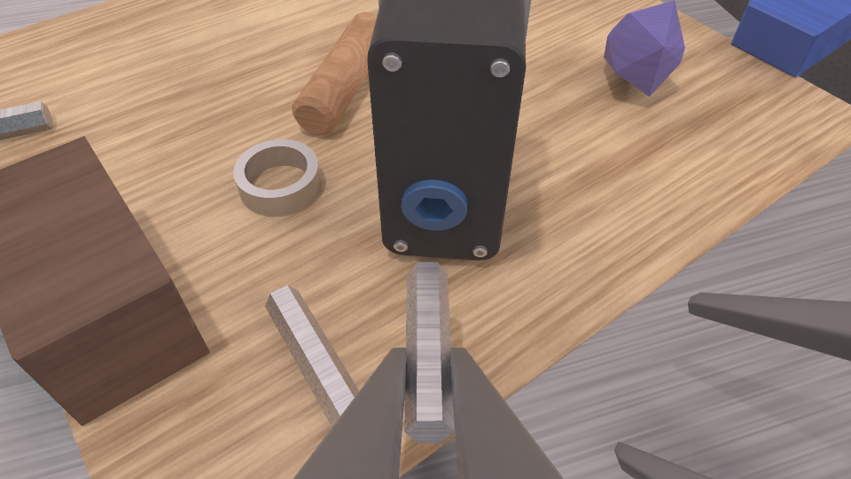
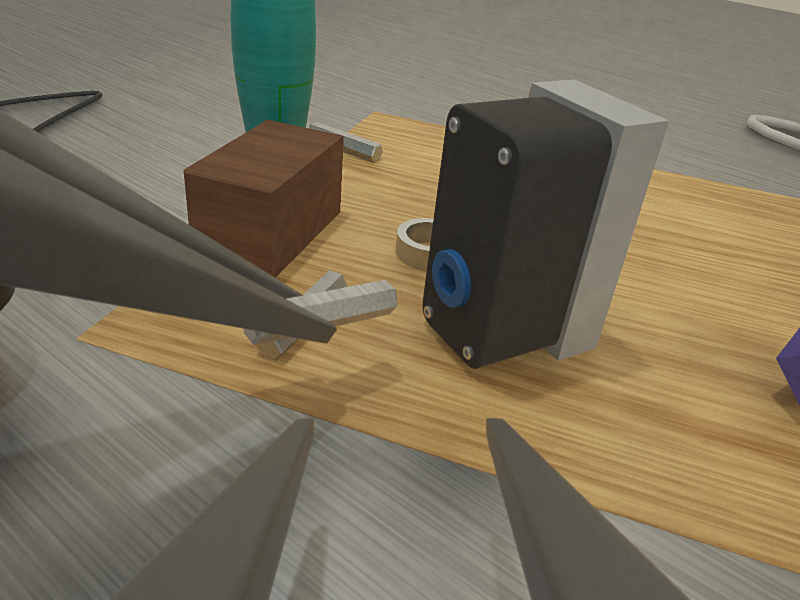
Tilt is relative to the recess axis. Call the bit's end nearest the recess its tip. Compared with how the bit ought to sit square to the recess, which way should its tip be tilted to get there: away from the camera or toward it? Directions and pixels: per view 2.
Toward it
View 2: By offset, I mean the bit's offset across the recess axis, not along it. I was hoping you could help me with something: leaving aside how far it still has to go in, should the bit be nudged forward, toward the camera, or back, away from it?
forward
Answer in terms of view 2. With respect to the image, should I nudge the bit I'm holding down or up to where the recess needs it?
up
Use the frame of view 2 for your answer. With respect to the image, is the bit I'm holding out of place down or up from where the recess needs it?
down
